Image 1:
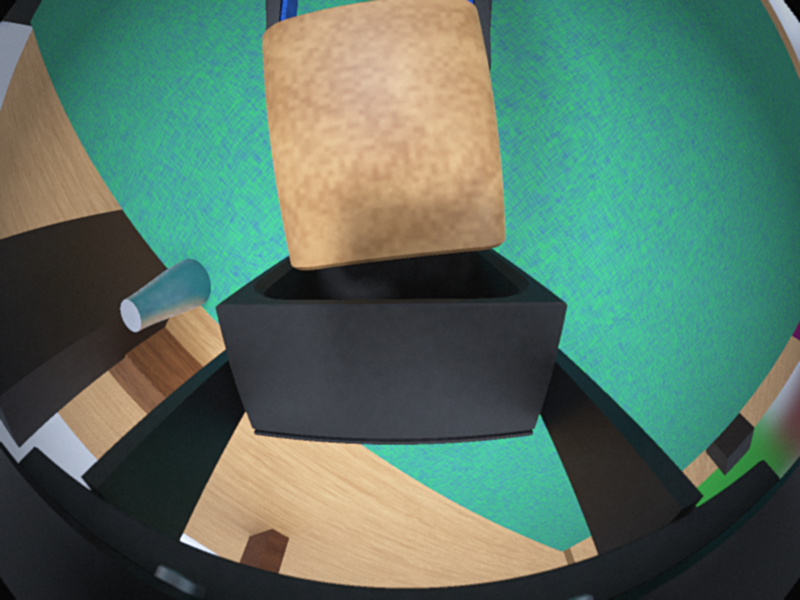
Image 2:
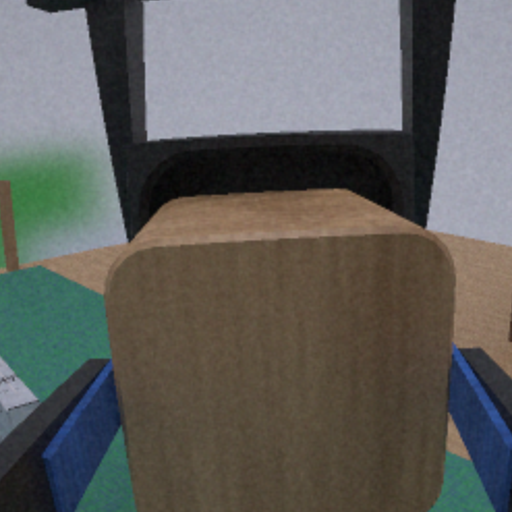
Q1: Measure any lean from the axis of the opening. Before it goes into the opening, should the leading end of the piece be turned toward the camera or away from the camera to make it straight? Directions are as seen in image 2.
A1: toward
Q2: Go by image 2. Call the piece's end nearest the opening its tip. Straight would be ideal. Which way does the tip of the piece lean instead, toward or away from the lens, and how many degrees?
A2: Away from the lens, 2°
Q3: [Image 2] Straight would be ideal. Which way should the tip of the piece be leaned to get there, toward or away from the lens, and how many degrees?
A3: Toward the lens, 2°
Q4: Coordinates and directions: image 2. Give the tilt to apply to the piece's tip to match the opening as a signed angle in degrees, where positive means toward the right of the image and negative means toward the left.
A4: +6°
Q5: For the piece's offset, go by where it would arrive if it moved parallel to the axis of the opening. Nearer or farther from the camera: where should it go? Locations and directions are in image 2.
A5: nearer
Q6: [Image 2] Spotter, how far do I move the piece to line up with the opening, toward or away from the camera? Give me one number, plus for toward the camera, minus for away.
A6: +4 mm
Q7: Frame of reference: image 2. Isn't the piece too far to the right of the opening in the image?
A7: No
